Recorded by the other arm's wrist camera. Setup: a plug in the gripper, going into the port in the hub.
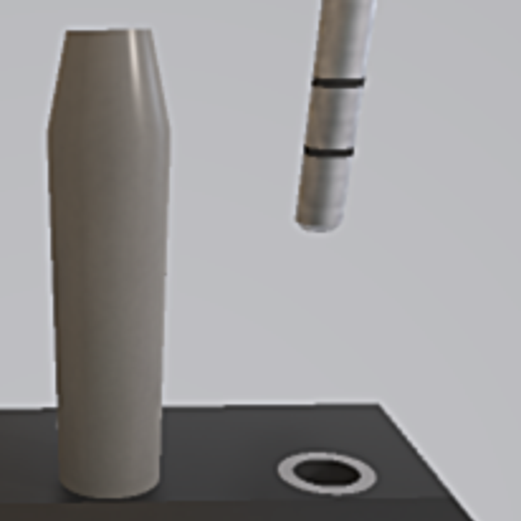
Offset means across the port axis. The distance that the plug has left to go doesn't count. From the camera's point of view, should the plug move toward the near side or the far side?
Toward the near side.
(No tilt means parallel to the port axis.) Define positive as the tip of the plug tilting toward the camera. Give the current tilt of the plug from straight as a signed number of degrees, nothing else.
-3
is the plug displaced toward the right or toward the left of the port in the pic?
toward the left
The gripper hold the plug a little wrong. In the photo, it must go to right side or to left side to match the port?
Right side
